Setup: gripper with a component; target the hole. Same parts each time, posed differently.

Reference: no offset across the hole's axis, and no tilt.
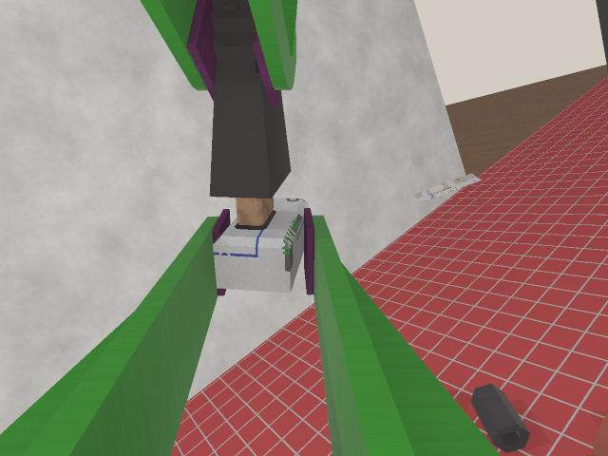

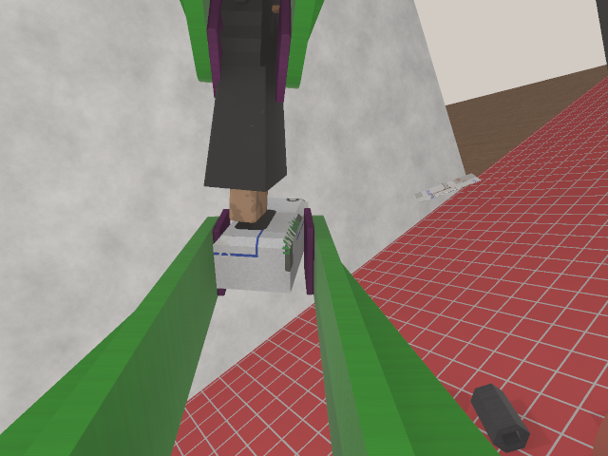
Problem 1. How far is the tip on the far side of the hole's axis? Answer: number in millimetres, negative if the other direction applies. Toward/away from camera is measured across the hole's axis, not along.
-1.4

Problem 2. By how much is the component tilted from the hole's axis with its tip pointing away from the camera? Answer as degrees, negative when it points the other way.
-4.6
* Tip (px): (249, 215)
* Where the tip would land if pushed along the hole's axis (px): (249, 220)
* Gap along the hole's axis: 1.8 mm

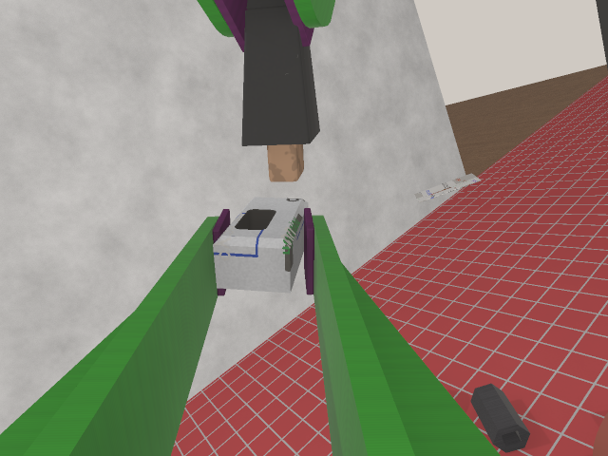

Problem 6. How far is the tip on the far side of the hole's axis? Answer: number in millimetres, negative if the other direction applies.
-4.1

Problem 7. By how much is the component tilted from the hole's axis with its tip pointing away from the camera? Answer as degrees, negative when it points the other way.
-2.5
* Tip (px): (287, 175)
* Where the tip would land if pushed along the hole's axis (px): (288, 222)
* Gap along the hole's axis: 14.6 mm

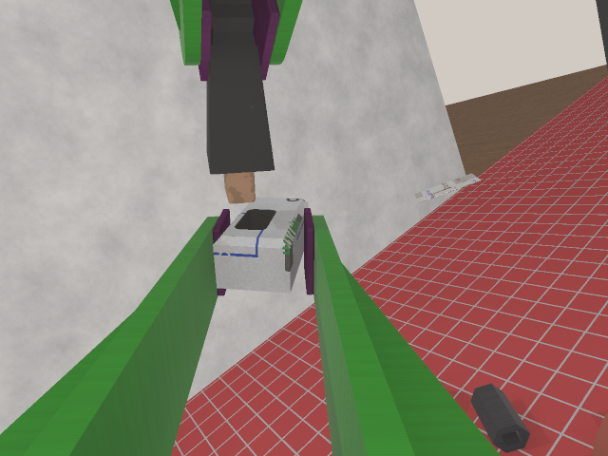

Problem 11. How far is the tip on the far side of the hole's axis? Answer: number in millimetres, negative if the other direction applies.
2.2

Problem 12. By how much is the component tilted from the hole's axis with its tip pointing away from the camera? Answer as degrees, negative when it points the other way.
0.0
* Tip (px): (239, 195)
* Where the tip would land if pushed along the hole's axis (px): (241, 217)
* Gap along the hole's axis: 7.3 mm

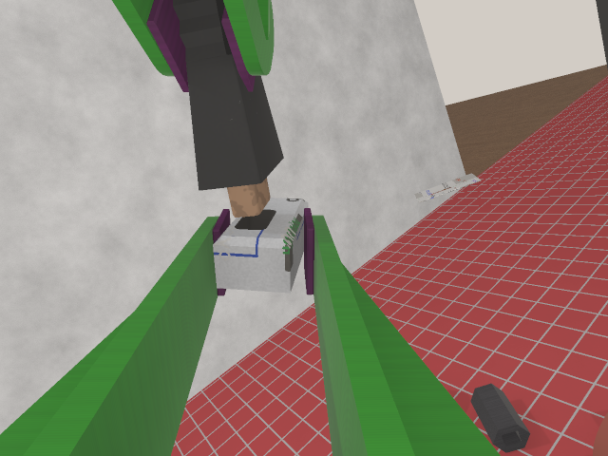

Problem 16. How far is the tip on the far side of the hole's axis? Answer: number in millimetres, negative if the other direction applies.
-3.0

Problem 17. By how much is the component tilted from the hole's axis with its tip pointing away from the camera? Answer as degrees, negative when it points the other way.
-1.8
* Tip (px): (252, 207)
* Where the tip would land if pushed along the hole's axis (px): (253, 222)
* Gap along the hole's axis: 4.7 mm

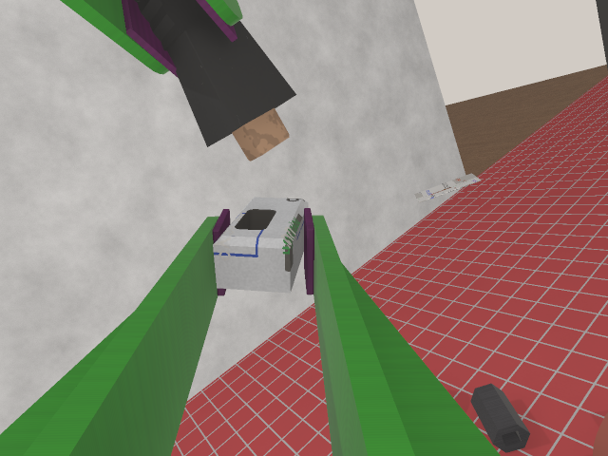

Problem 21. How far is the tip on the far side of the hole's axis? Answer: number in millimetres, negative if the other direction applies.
20.0

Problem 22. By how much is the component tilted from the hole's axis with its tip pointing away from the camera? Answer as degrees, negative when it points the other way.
-7.4
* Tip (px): (270, 149)
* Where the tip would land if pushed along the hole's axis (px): (271, 199)
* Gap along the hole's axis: 18.5 mm

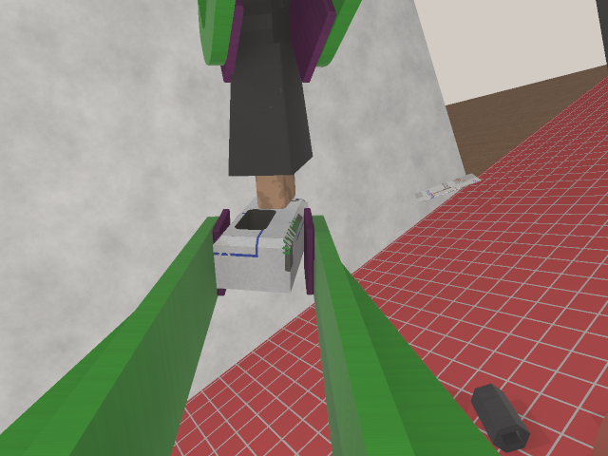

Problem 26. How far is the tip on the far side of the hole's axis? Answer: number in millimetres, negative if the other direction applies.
-4.5

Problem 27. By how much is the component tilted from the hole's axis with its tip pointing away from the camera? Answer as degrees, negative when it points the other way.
-3.6
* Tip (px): (277, 202)
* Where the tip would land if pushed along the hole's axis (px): (278, 223)
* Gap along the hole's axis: 6.7 mm

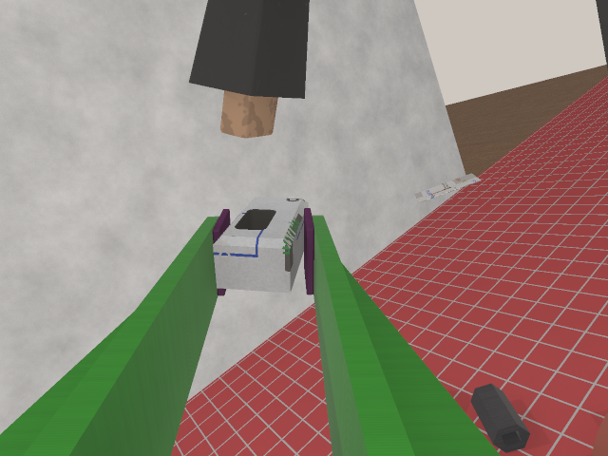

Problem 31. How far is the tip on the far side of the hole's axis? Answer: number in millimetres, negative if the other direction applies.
-6.5
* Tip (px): (247, 133)
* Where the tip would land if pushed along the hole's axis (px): (252, 226)
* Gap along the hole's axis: 27.5 mm
